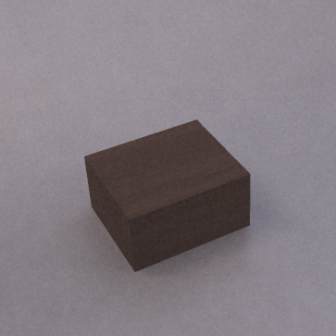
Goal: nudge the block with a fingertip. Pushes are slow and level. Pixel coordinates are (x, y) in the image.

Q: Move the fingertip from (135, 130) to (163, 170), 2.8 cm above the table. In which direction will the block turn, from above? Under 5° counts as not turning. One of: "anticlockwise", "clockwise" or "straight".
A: straight
